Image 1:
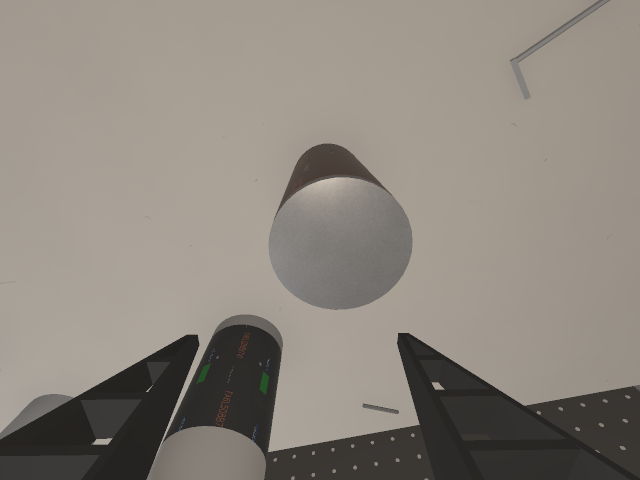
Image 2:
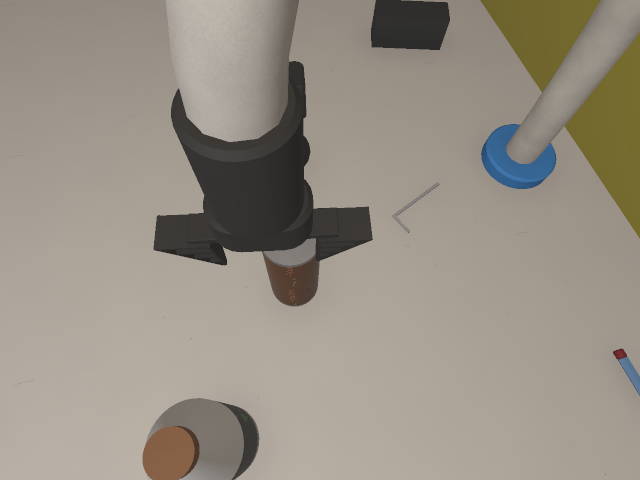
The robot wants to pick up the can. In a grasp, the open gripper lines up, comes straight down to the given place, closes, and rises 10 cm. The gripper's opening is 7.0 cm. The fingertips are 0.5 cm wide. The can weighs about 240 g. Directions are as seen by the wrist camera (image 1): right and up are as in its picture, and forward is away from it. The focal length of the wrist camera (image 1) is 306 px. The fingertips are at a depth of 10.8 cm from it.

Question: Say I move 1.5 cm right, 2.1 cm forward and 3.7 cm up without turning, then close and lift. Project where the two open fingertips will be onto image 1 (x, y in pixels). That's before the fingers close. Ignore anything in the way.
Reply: (253, 234) and (420, 233)

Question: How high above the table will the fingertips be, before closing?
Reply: 11.7 cm

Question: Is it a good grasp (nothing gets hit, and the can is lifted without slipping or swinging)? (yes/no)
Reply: yes

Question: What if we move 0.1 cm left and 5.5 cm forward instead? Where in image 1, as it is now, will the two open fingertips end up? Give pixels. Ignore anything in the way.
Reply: (237, 305) and (369, 305)

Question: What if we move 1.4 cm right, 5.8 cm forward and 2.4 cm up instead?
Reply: (266, 260) and (395, 259)

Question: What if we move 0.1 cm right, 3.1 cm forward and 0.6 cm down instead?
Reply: (227, 330) and (381, 329)

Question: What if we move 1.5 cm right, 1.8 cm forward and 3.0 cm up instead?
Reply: (253, 251) and (423, 250)

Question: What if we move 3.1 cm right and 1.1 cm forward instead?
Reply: (288, 330) and (468, 329)

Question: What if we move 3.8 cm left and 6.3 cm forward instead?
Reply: (174, 302) and (300, 302)

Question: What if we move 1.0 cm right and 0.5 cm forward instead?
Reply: (230, 335) and (421, 334)

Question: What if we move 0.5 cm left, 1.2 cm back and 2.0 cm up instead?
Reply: (166, 289) and (390, 288)
